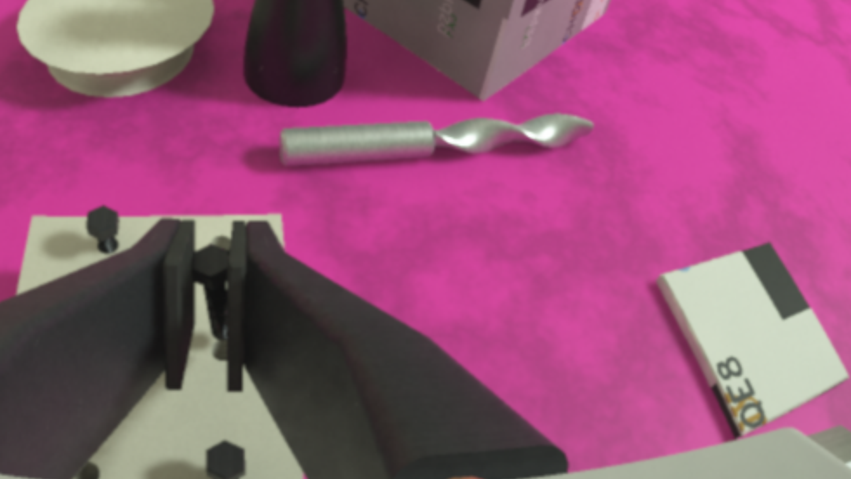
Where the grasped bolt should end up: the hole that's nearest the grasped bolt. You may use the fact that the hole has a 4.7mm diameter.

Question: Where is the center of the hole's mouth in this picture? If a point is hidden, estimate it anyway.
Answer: (223, 350)
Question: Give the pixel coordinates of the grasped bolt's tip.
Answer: (222, 332)
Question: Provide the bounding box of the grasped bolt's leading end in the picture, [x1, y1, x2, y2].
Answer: [211, 323, 232, 341]
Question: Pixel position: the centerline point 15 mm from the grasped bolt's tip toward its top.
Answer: (215, 289)
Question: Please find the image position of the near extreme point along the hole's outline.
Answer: (223, 361)
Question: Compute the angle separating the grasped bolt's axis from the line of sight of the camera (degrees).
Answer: 30 degrees
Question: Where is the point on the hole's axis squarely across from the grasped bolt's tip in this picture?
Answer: (223, 342)
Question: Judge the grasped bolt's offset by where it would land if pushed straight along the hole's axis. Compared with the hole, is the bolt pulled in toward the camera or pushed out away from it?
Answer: Pushed out
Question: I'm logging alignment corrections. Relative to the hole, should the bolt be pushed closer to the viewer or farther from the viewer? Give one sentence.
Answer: It should be pushed closer to the viewer.
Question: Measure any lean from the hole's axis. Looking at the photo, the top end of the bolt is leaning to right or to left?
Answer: left
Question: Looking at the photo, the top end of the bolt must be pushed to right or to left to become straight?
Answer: right
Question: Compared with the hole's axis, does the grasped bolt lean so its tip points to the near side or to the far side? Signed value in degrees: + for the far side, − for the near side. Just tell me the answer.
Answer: -1
